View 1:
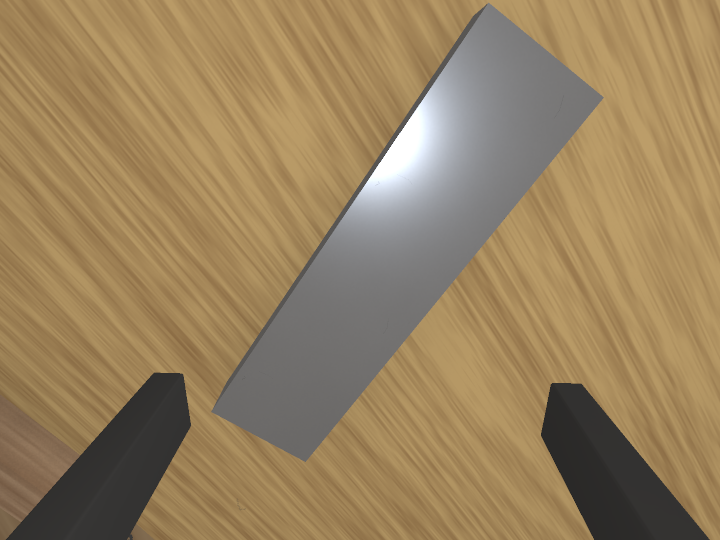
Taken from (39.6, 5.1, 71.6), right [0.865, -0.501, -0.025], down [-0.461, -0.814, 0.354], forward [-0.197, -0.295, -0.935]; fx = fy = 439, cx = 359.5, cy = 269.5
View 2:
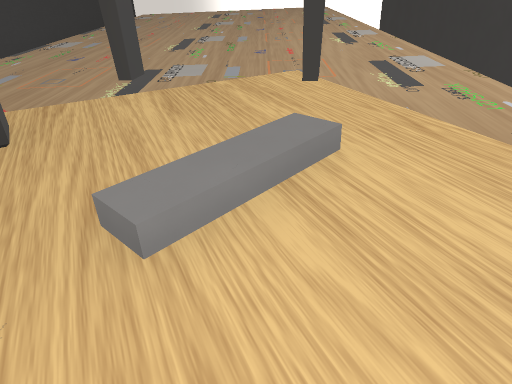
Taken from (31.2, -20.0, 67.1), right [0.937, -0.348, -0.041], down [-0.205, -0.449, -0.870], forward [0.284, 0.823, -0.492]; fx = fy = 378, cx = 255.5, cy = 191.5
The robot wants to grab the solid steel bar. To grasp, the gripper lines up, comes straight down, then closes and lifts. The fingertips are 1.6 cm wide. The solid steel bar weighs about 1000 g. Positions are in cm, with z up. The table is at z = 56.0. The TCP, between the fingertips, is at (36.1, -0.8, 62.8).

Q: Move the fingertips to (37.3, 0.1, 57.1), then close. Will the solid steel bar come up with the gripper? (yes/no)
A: no
